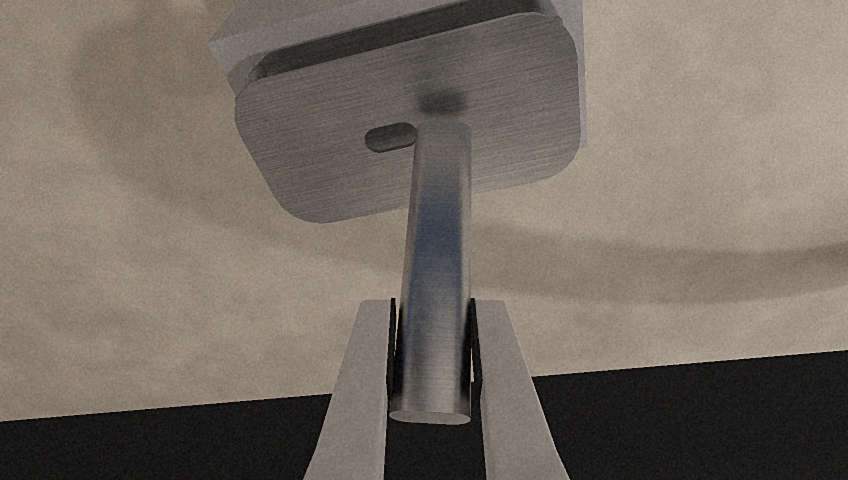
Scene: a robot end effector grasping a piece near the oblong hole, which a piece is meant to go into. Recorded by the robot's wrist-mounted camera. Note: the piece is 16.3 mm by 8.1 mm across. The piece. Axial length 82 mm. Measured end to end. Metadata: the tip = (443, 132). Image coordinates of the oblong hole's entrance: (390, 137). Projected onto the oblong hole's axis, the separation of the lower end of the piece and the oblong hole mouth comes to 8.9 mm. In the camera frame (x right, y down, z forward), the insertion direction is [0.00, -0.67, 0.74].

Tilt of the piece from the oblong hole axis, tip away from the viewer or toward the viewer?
toward
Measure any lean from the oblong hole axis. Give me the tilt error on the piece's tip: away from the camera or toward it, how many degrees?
Toward the camera, 13°
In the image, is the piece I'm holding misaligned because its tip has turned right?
Yes
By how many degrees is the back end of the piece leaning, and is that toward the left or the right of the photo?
3°, toward the left.
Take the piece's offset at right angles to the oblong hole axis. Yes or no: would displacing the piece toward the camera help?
No
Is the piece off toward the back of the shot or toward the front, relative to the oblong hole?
Toward the front
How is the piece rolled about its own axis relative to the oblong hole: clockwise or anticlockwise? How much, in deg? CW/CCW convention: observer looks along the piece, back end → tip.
14° clockwise
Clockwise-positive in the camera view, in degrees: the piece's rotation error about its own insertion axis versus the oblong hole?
14°
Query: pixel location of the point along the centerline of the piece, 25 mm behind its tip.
(440, 197)
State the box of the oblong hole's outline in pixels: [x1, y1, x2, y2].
[364, 122, 417, 152]
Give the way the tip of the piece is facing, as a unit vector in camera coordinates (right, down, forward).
[0.06, -0.82, 0.58]
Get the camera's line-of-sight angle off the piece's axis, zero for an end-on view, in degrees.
43
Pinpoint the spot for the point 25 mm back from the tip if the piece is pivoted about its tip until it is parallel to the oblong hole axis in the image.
(446, 182)
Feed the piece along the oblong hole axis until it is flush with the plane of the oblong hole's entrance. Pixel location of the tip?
(442, 117)
